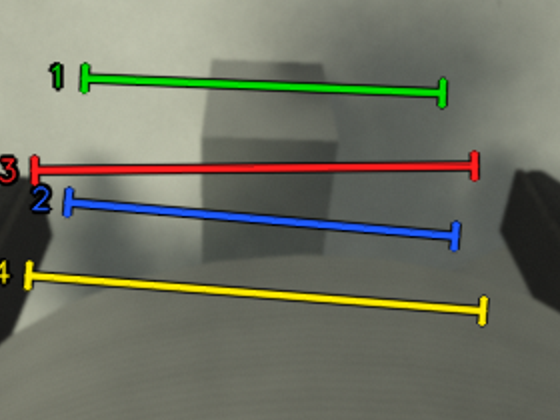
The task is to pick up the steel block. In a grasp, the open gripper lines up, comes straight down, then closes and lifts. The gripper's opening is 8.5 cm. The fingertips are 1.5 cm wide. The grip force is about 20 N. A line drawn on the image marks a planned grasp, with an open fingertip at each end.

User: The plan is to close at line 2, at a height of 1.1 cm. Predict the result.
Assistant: It's held firmly, and lifts cleanly.
